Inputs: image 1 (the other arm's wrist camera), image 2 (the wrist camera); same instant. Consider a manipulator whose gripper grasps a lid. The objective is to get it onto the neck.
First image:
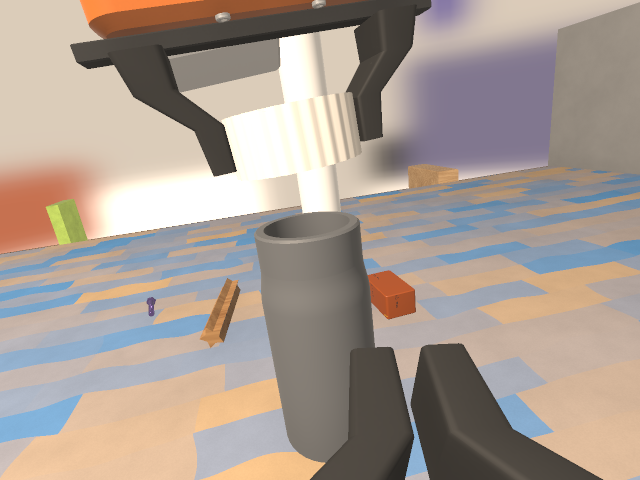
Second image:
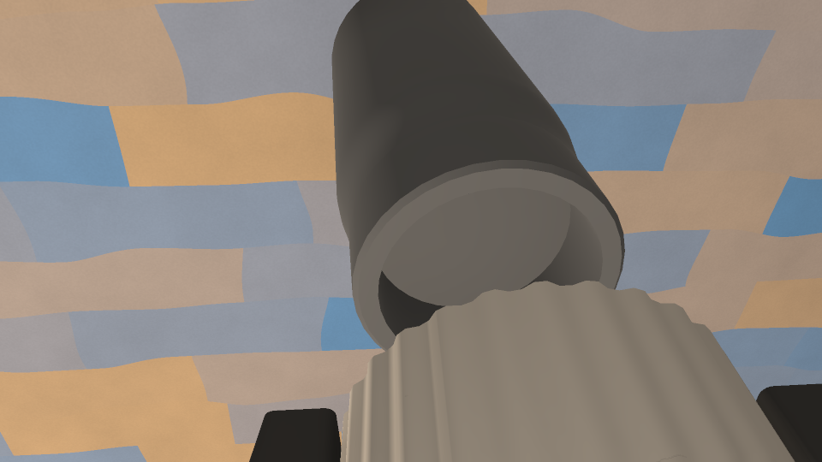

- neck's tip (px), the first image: (306, 224)
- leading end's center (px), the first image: (299, 164)
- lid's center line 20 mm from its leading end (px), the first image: (288, 115)
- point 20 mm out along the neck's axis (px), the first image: (300, 179)
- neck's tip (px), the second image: (491, 285)
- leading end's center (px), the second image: (534, 427)
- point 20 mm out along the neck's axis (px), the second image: (523, 375)
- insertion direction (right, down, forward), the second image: [-0.12, -0.57, 0.81]
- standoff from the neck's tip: 26.7 mm
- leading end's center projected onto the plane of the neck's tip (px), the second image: (490, 298)
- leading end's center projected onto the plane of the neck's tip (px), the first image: (308, 225)

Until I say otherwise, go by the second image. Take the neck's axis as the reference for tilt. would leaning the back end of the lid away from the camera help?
yes

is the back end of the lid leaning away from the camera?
no

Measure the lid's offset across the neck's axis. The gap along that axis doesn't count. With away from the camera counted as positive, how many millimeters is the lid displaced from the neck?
2.9 mm

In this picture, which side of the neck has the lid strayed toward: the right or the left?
It has strayed toward the left.

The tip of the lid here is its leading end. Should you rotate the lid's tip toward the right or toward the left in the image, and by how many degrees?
Toward the left, 4°

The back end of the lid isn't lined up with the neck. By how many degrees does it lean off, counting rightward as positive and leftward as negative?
-4°
